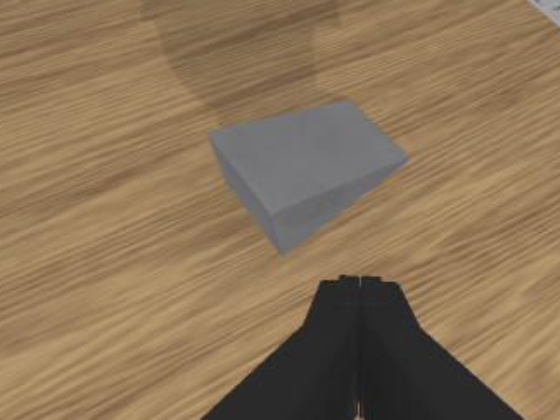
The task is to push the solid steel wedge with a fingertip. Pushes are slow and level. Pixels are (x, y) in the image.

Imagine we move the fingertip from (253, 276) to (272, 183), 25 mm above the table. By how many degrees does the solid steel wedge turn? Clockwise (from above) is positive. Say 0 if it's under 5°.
0
